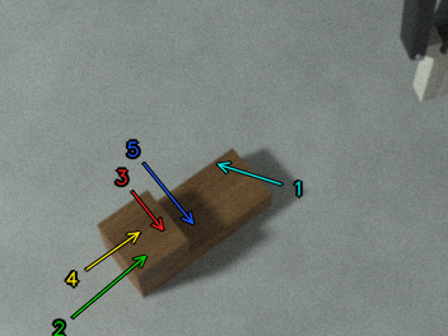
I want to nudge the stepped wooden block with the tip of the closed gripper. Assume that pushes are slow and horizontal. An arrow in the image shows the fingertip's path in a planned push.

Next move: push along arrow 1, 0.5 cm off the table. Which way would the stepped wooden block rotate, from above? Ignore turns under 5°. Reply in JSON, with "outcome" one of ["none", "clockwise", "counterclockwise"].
{"outcome": "counterclockwise"}
